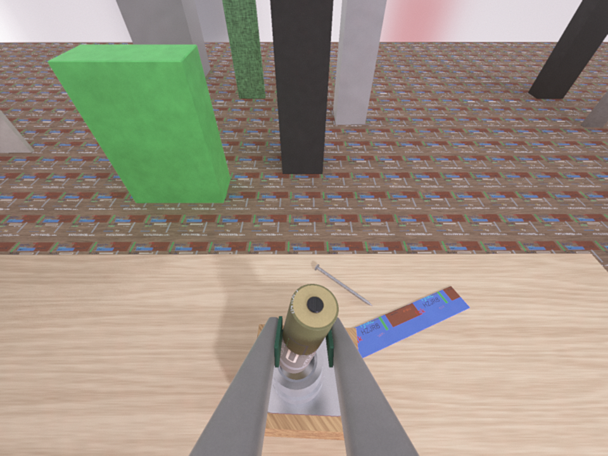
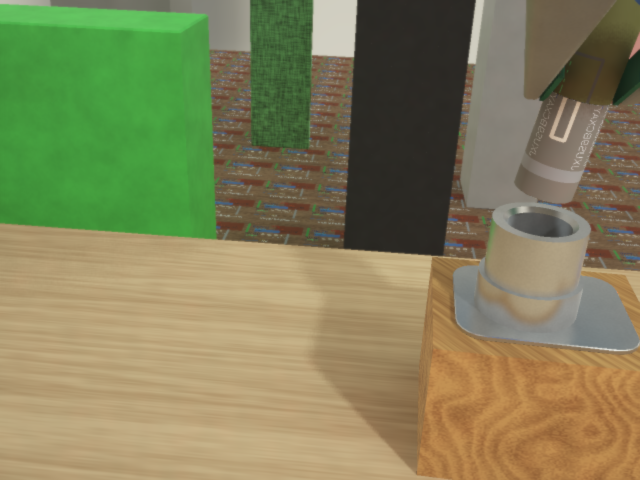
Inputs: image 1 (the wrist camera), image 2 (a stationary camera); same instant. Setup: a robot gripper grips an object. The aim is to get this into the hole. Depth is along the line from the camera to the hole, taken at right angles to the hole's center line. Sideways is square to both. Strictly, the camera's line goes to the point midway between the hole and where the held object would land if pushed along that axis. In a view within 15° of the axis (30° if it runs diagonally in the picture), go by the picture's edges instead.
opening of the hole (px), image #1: (296, 359)
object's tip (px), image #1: (293, 354)
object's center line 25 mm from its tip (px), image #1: (299, 341)
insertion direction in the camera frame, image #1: [0.00, 0.67, 0.74]
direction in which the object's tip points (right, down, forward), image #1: [-0.16, 0.65, 0.74]
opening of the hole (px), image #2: (540, 221)
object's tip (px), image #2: (542, 190)
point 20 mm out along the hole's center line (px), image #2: (550, 170)
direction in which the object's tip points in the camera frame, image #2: [-0.19, 0.86, 0.47]
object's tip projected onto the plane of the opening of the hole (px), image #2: (536, 221)
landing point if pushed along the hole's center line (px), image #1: (294, 360)
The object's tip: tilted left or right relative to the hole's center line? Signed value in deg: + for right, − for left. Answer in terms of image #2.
-9.0
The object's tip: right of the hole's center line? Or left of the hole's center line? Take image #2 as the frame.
left
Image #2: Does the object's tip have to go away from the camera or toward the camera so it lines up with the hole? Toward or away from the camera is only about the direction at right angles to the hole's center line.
away
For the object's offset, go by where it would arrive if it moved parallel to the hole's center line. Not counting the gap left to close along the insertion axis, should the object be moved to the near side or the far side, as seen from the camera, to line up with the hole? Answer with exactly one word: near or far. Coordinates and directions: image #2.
far
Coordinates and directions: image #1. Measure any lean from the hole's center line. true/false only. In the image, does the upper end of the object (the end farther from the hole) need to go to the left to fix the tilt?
true
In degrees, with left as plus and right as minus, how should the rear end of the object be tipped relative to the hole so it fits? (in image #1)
+8.9°
